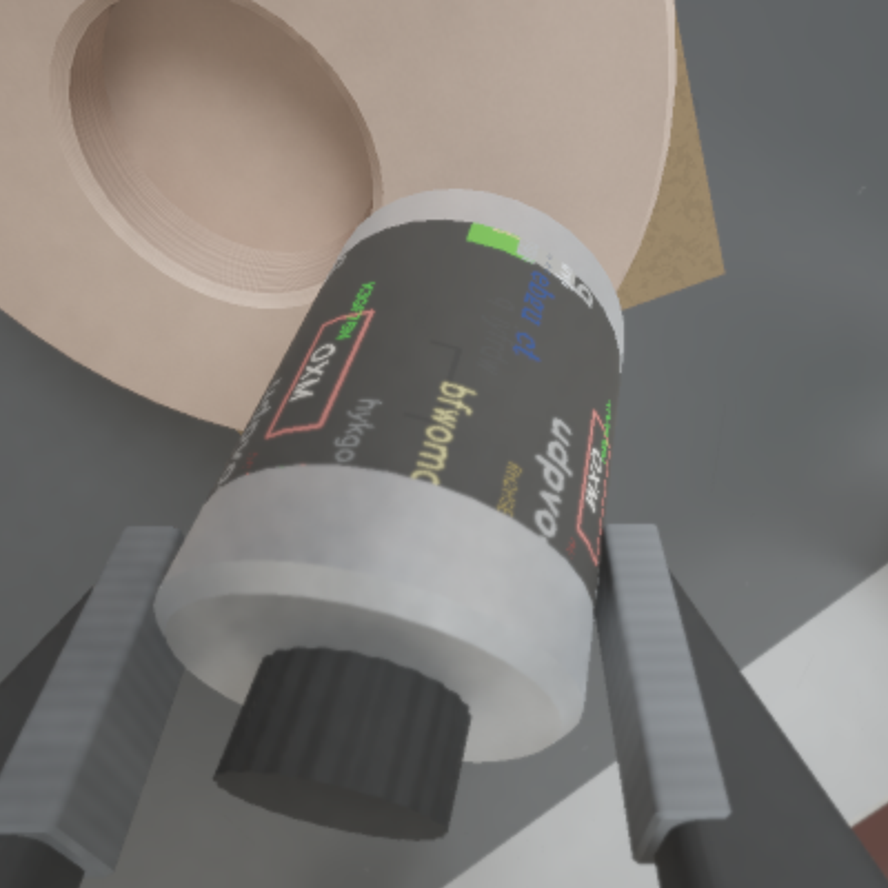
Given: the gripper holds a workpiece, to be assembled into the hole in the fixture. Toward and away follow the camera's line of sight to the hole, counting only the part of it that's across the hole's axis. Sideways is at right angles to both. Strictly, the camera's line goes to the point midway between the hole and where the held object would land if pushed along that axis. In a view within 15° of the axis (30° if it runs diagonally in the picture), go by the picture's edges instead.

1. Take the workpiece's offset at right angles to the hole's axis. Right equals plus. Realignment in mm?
-44 mm
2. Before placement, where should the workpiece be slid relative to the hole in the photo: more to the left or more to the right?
It should be slid more to the left.
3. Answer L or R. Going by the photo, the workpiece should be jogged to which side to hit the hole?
L
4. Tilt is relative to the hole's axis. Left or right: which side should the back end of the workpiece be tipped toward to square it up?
Right
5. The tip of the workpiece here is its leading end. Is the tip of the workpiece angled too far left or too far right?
Too far right
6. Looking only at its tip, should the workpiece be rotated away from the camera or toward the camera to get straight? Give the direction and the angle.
Away from the camera, 4°
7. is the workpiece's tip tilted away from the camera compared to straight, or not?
no
